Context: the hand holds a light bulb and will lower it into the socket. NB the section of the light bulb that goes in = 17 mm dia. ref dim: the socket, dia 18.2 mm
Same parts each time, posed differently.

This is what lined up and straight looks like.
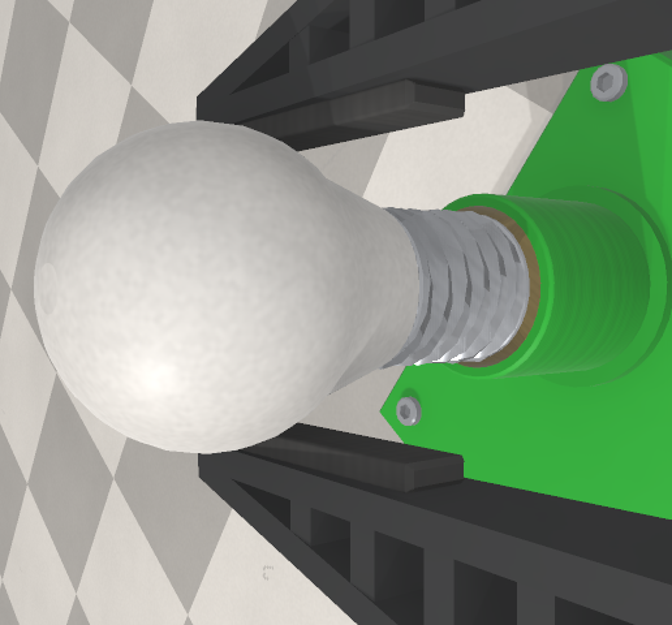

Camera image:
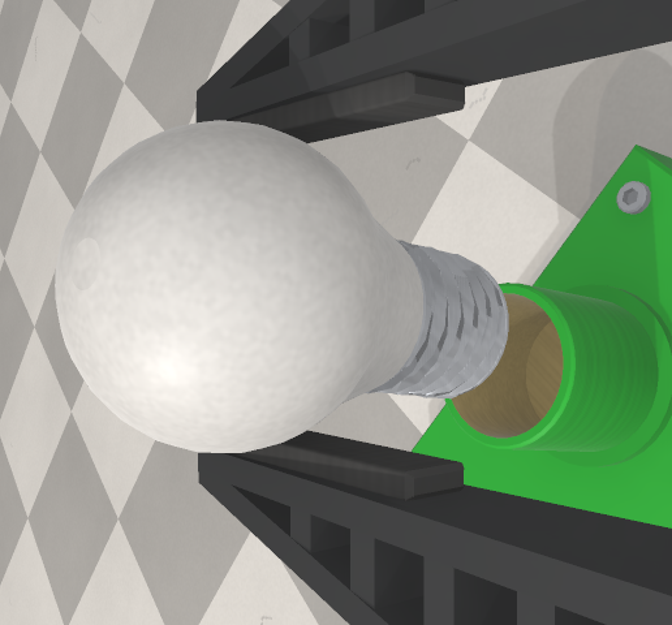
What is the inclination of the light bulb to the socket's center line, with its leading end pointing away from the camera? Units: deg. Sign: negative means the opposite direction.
8
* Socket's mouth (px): (500, 365)
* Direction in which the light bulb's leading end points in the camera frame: [0.72, 0.11, 0.69]

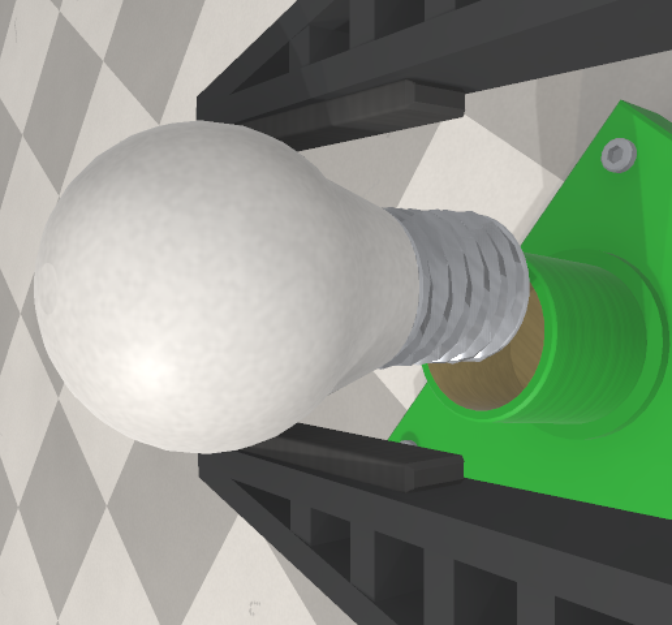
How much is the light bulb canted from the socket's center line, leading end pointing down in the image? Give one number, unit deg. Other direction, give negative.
-6
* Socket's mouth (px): (480, 334)
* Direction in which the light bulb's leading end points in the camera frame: [0.82, -0.02, 0.57]
